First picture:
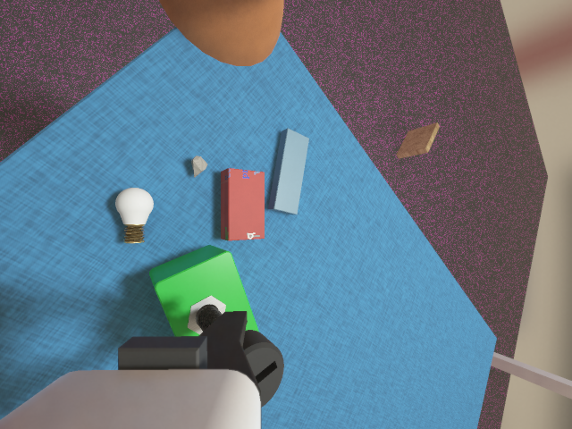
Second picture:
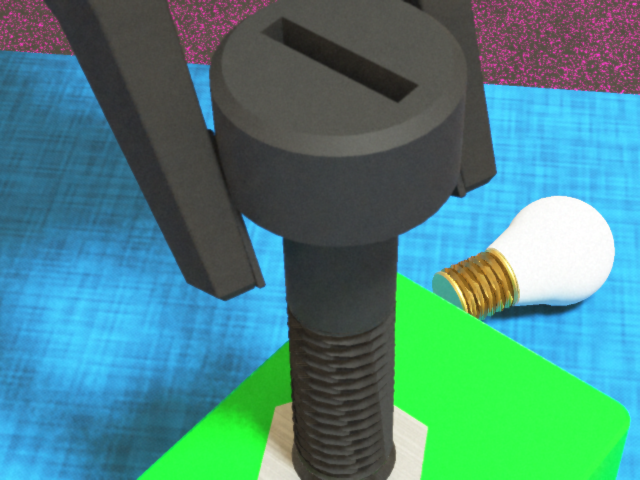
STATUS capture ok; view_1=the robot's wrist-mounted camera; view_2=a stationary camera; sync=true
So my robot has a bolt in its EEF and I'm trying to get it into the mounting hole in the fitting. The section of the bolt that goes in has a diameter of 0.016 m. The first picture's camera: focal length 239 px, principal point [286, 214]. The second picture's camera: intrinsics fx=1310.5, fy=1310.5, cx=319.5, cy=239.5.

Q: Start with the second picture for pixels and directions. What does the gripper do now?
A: It's lined up and straight, so slide it straight in.
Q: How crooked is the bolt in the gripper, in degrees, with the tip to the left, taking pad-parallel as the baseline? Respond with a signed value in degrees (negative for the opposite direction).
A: 0
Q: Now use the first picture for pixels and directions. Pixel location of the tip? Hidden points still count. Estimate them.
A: [208, 317]
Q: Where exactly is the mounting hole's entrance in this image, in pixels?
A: [207, 315]
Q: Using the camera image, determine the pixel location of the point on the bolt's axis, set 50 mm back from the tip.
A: [234, 349]
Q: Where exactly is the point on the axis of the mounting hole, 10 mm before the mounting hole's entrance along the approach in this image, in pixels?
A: [211, 320]
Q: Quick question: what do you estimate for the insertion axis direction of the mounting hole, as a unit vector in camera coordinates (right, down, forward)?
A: [-0.55, 0.00, 0.83]
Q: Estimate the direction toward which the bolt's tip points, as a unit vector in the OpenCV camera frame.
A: [-0.55, 0.00, 0.83]
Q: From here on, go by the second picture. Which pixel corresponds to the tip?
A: [343, 444]
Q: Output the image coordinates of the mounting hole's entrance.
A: [343, 453]
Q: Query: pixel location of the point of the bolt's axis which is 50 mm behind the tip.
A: [340, 226]
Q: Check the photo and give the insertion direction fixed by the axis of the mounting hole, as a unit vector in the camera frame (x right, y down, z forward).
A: [0.02, 0.69, 0.72]
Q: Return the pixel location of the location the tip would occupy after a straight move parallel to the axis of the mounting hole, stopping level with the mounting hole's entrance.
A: [343, 453]
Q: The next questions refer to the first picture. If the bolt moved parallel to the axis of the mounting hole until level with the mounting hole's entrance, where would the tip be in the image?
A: [207, 315]
